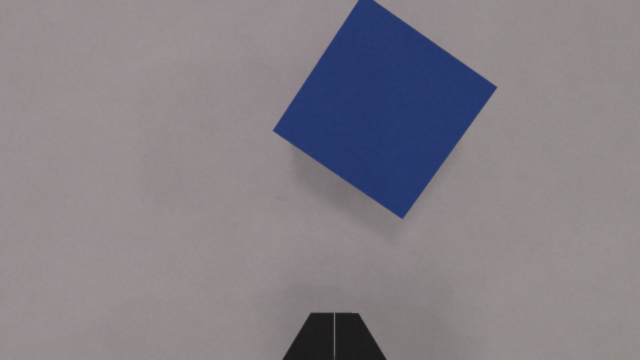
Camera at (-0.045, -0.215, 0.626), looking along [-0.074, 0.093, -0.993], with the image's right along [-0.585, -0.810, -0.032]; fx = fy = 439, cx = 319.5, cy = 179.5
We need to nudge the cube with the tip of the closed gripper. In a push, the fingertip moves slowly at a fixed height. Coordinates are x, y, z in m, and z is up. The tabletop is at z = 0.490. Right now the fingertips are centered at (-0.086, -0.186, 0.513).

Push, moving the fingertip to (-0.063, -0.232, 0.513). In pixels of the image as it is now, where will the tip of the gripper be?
(430, 150)

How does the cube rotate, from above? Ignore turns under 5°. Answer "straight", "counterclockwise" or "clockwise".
counterclockwise

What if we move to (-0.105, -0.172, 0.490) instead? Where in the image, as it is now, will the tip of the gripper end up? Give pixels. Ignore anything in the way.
(334, 358)

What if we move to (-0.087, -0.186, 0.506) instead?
(336, 313)
